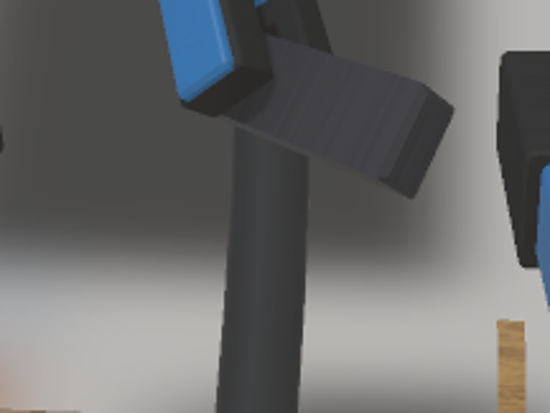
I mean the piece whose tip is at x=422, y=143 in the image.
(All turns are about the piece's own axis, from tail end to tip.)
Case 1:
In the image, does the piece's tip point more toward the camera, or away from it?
Toward
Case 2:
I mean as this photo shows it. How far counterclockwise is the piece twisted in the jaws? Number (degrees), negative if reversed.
-8
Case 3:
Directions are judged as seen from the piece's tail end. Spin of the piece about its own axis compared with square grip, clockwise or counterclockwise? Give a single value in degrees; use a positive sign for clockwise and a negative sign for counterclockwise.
-8
